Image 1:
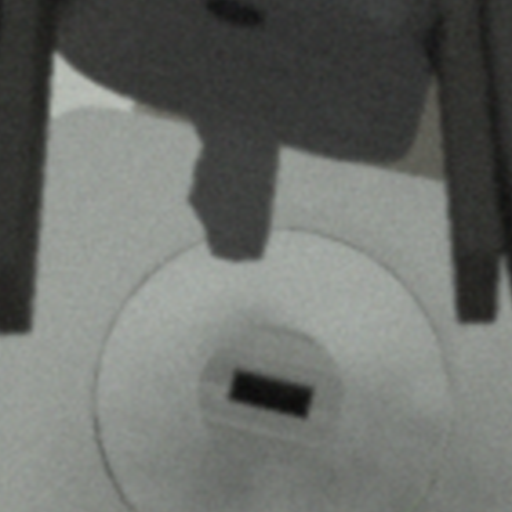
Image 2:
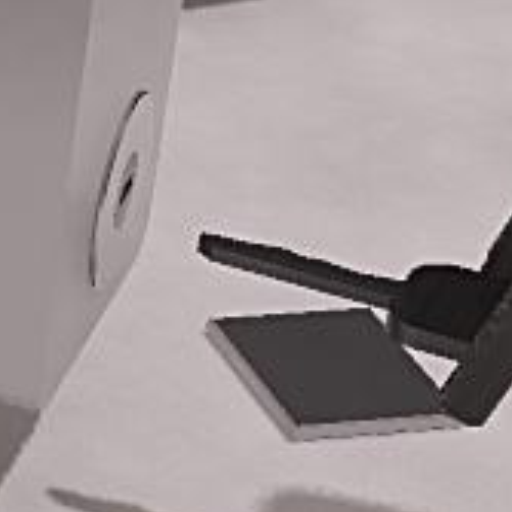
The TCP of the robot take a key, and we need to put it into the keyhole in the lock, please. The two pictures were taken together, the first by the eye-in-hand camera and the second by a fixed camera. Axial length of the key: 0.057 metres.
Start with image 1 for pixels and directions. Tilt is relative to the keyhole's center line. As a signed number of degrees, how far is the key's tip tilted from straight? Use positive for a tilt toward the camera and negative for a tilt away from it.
-2°

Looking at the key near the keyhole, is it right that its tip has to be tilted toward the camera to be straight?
Yes

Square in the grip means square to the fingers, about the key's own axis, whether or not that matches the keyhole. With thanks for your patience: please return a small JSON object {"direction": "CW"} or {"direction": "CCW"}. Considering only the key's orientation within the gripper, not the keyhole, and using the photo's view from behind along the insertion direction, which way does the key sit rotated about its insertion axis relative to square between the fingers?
{"direction": "CW"}

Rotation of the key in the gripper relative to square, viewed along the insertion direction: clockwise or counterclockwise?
Clockwise

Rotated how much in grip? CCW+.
-18°

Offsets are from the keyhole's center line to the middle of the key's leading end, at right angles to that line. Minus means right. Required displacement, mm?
-2 mm

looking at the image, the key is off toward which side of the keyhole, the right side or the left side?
the left side

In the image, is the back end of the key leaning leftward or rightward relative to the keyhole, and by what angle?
Rightward, 4°

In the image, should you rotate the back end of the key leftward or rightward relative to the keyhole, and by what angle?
Leftward, 4°

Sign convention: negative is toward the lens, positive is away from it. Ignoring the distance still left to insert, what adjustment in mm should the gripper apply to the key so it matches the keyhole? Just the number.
-10
